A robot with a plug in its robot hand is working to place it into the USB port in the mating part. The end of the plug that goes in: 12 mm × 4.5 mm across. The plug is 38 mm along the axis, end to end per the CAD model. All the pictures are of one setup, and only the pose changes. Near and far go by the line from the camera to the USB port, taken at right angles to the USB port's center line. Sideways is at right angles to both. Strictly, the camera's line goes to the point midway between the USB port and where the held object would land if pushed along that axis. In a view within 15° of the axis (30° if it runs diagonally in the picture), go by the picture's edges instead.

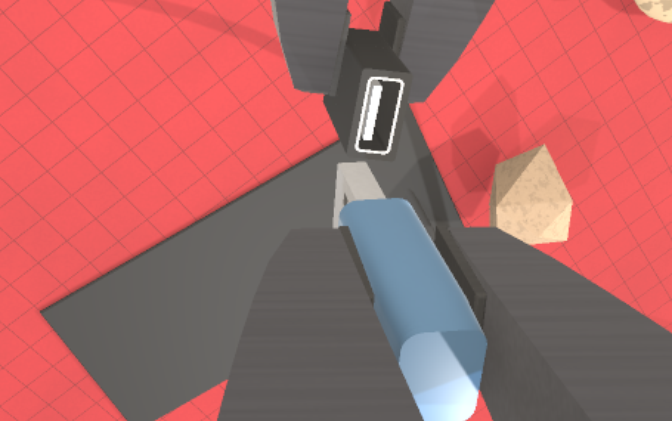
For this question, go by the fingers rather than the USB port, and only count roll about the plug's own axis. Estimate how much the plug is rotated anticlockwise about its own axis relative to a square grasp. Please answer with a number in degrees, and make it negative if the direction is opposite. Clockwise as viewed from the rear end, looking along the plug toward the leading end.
0
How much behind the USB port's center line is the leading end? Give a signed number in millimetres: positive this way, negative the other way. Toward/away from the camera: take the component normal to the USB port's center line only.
5
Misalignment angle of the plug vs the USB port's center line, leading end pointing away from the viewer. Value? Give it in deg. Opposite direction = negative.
-7
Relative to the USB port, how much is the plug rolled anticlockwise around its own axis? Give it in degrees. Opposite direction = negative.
7
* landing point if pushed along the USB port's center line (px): (337, 166)

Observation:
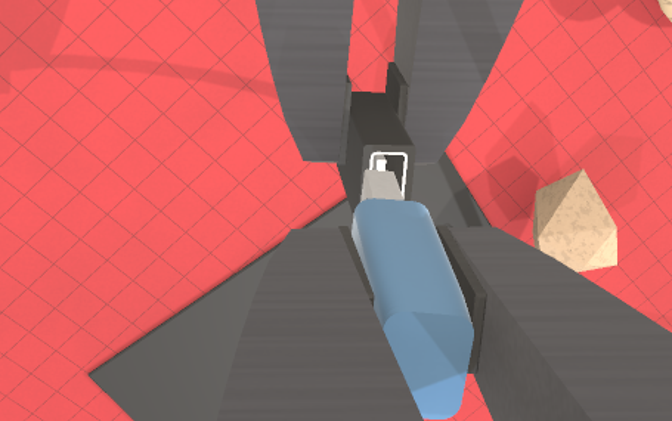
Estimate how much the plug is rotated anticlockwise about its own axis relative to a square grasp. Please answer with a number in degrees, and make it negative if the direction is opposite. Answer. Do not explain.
-3
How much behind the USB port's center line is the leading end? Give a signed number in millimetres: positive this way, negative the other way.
-1
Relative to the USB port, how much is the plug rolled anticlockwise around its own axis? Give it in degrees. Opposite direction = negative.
-2
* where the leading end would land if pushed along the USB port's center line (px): (368, 188)

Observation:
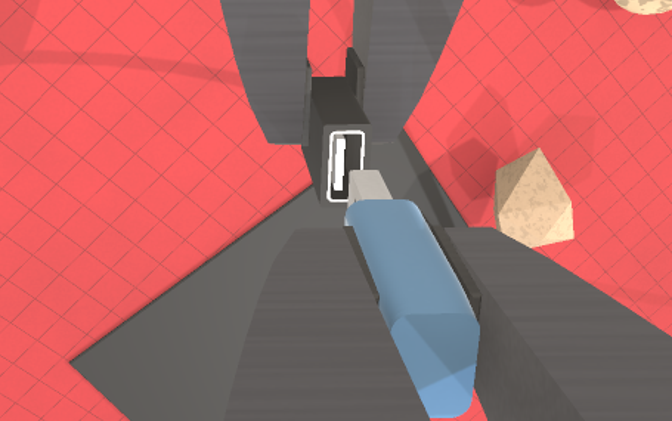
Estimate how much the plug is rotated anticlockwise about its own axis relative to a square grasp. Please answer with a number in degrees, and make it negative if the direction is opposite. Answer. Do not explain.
0
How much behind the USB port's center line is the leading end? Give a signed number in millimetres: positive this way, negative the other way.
0
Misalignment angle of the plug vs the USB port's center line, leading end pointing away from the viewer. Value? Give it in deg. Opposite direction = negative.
0
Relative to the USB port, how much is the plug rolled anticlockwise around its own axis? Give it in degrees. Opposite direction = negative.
0
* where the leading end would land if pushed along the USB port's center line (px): (345, 166)

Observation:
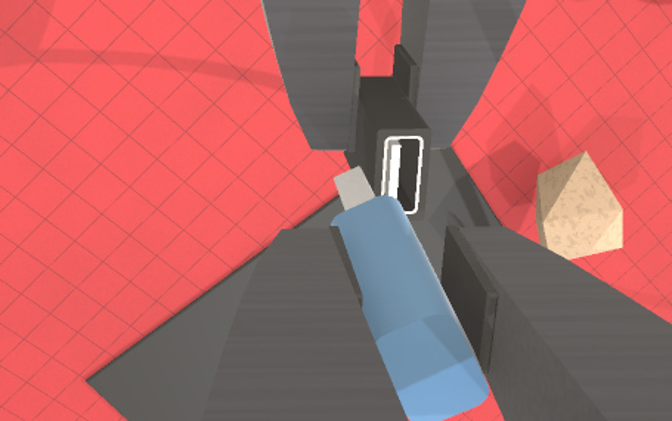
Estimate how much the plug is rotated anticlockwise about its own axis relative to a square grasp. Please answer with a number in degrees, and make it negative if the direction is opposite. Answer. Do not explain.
27
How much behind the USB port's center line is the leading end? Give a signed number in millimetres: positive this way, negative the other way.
1
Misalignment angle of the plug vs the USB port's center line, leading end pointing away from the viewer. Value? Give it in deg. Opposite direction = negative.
-2
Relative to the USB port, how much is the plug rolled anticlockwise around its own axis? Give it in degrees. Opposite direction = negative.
27
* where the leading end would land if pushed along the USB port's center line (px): (360, 199)

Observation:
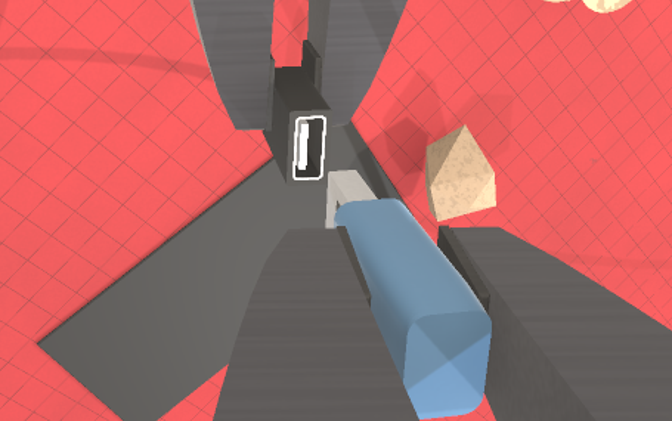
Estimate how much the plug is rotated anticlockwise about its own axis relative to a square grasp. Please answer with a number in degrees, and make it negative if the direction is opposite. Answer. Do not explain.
0
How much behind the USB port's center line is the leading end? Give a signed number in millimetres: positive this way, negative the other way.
-5
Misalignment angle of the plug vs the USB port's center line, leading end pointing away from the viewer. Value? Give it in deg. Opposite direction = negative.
0
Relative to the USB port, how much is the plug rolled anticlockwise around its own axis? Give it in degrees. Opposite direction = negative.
1
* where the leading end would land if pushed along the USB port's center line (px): (297, 129)

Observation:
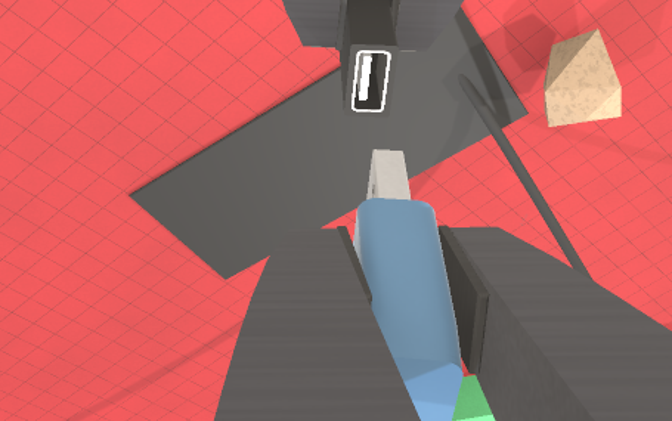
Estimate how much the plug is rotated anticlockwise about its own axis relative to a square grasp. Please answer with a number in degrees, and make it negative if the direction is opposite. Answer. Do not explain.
1
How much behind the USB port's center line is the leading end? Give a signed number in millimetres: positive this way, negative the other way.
0
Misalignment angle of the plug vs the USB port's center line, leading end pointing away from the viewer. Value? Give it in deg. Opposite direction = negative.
0
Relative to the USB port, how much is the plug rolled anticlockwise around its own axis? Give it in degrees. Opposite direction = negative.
0
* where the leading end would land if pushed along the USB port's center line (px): (371, 82)

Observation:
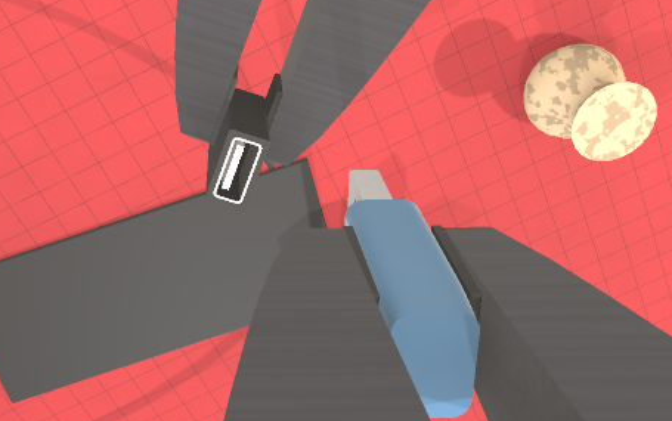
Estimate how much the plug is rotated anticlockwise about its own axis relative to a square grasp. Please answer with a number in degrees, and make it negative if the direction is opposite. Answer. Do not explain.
0
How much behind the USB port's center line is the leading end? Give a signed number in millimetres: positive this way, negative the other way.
-5
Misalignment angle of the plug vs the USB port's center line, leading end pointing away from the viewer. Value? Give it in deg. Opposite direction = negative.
-1
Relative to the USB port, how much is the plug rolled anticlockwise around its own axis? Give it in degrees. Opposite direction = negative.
18
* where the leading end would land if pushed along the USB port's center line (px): (340, 134)

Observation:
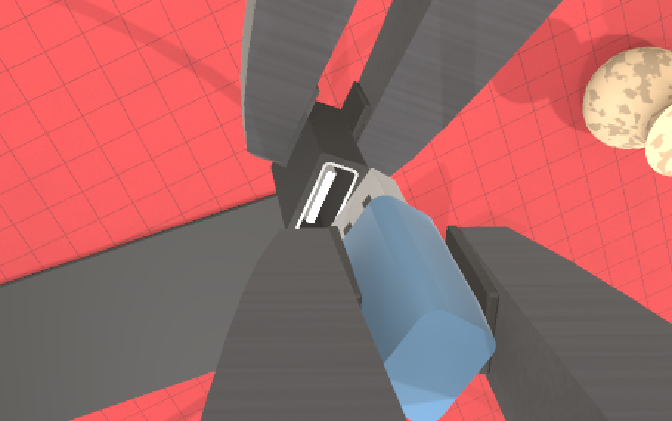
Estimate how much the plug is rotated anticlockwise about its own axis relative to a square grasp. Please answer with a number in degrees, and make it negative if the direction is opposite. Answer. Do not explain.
-30
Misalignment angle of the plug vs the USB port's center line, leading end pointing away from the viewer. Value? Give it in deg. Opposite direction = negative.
0
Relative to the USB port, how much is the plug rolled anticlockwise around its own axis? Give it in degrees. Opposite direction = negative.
-10
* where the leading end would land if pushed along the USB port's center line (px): (358, 194)
